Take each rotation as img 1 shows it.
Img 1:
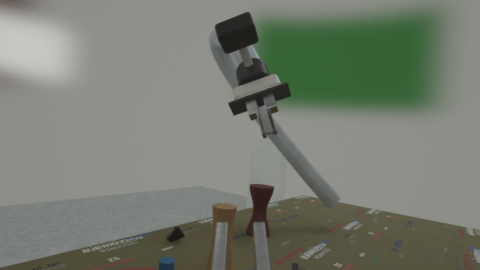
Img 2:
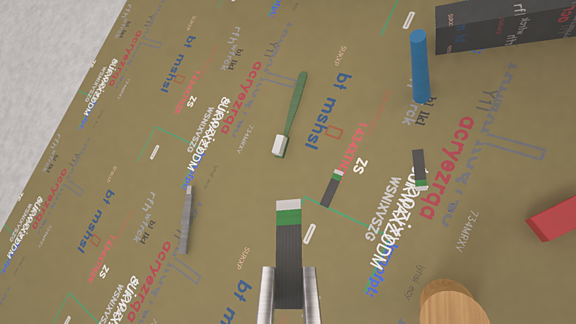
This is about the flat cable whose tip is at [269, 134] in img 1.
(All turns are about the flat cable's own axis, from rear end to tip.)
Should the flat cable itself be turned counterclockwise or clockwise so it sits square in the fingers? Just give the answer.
Counterclockwise
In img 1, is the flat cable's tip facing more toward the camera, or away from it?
Toward
